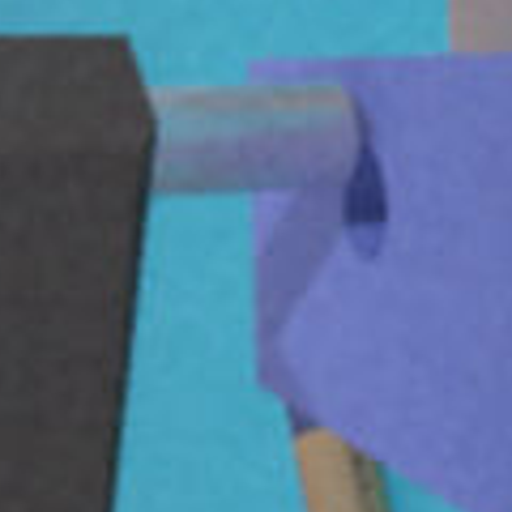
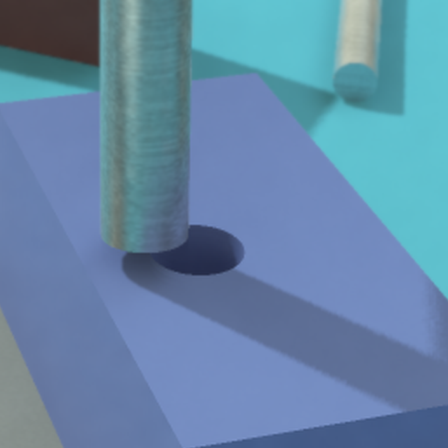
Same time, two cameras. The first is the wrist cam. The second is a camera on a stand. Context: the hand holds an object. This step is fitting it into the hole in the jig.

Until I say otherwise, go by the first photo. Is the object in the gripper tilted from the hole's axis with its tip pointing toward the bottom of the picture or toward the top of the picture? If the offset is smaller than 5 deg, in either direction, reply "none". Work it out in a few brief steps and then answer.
Tip at (331, 135)
10 mm back along its center line: (235, 139)
If it were straight, that would be at (231, 137)
The difference has a component of 1.7 px toward the bottom of the picture
At about 10.26 px/mm, that's 1.7 / 10.26 = 0.2 mm
Its tail end leans asin(0.2 / 10) = 1° that way, so its tip points toward the top of the picture
Answer: none

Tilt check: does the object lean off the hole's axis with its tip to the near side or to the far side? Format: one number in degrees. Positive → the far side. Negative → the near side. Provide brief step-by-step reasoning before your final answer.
If it were straight, the object would be seen about 70° from end-on
It's seen about 64° from end-on
Its tail end leans 70 - 64 = 6° to the near side, so its tip points to the far side
Answer: 6

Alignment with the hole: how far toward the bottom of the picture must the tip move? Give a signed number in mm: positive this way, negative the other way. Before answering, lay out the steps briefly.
Tip at (331, 135), hole at (364, 202)
Gap along the axis ≈ 3.2 mm
Pushed straight in, it lands at (363, 134)
Its miss has a component of 68.8 px toward the top of the picture
Scale that way ≈ 10.19 px/mm
Offset = 68.8 / 10.19 = 6.8 mm
Answer: 6.8
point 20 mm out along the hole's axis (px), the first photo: (163, 209)
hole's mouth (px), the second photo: (196, 249)
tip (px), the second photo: (144, 234)
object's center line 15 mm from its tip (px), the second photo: (145, 118)
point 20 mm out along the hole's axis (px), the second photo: (204, 104)
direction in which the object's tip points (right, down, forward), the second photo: [0.01, 0.92, 0.39]
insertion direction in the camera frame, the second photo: [-0.01, 0.87, 0.49]
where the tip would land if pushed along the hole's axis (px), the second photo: (143, 256)
